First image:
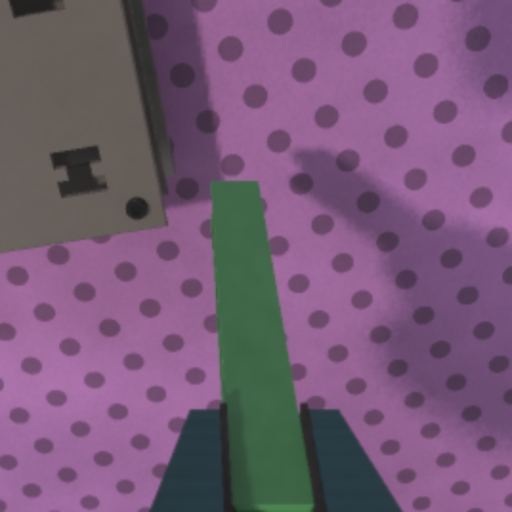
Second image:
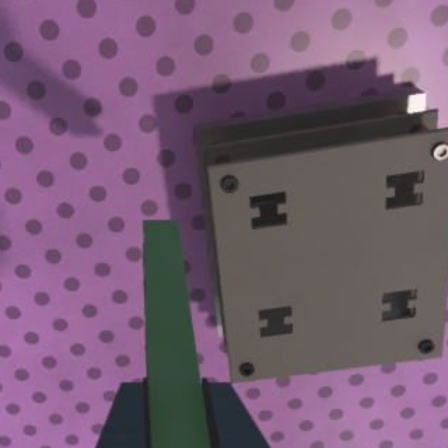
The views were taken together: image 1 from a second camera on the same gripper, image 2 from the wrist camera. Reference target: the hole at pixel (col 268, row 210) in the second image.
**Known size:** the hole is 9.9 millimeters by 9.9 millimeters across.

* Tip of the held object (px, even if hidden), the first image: [234, 201]
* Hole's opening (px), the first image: [79, 172]
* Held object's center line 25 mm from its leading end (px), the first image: [241, 264]
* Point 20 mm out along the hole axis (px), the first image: [69, 212]
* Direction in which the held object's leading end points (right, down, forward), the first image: [-0.01, -0.53, 0.85]
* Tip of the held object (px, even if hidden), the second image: [159, 235]
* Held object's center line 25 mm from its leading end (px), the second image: [163, 279]
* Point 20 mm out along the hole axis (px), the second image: [281, 241]
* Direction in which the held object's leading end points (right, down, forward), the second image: [0.01, -0.51, 0.86]
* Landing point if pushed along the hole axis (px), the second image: [158, 211]
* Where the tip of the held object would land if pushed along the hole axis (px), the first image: [230, 169]
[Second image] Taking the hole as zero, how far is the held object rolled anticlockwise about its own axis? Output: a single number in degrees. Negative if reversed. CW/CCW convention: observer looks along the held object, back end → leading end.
-10
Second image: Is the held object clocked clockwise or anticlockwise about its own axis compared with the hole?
Clockwise
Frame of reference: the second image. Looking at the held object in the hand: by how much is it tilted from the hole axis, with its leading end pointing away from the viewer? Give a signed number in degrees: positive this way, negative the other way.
1
